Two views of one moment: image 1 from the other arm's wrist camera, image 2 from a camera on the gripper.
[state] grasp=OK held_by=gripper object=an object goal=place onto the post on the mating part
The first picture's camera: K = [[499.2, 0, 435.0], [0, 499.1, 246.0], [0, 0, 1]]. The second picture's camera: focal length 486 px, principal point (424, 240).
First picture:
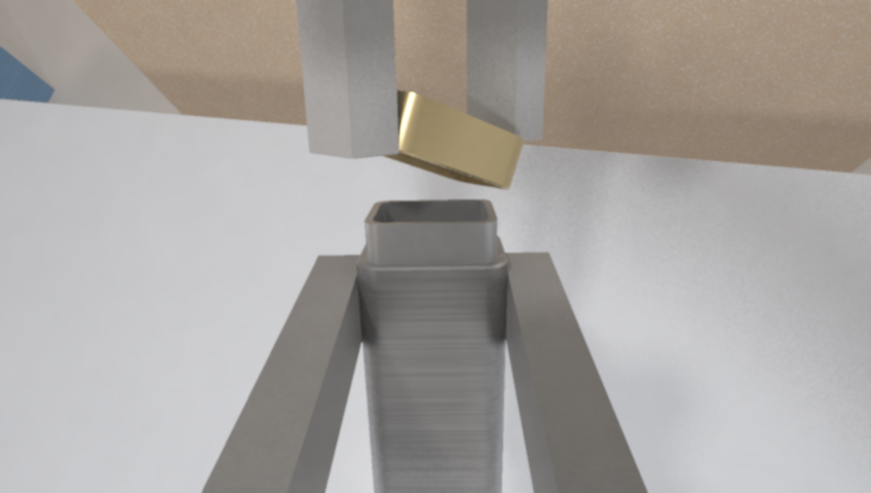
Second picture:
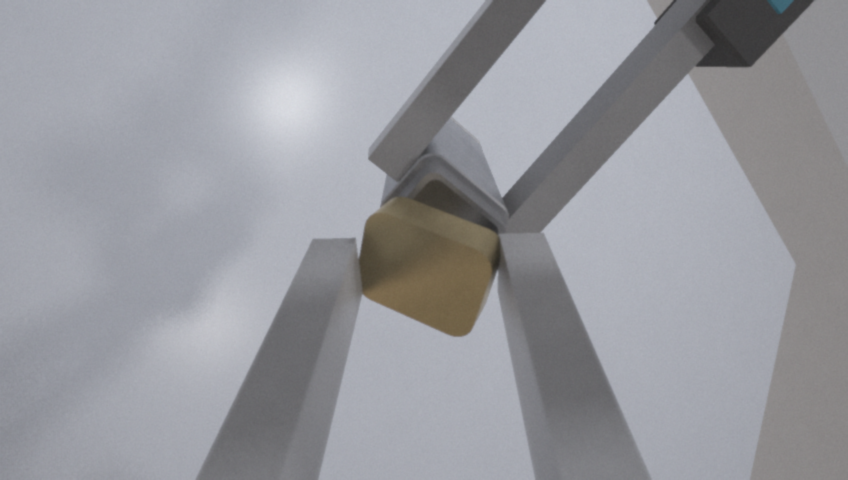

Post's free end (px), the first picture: (431, 210)
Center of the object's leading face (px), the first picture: (430, 167)
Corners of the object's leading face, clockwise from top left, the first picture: (348, 145), (388, 147), (518, 192), (461, 182)
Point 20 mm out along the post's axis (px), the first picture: (429, 128)
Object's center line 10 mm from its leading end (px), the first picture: (442, 129)
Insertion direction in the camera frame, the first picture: [0.02, 0.95, 0.32]
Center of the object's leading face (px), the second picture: (436, 255)
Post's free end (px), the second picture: (445, 228)
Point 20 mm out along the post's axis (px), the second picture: (449, 260)
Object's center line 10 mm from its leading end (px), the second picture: (422, 271)
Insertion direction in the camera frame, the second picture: [0.00, -0.44, 0.90]
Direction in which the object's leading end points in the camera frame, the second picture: [0.38, -0.40, 0.83]
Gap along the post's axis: 9.8 mm
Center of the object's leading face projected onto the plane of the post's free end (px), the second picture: (435, 240)
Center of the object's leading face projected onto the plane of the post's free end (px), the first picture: (431, 205)
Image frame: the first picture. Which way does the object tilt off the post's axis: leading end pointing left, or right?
Left
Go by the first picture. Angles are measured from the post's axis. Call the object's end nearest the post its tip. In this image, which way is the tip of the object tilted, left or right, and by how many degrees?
Left, 17.7 degrees
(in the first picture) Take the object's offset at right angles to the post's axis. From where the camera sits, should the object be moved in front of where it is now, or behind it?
in front
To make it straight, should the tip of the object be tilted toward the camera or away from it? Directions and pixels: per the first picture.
The tip should be tilted 14.2° away from the camera.
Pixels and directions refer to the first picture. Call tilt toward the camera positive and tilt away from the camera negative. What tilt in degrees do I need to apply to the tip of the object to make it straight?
-14.2°
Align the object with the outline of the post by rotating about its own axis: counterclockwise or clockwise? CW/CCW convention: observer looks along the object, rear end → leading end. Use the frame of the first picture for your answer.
Clockwise
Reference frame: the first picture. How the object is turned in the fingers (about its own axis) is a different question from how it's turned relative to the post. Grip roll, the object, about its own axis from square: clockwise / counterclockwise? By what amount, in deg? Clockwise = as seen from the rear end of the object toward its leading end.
15.5 degrees clockwise
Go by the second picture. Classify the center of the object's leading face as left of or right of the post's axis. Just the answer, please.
Left
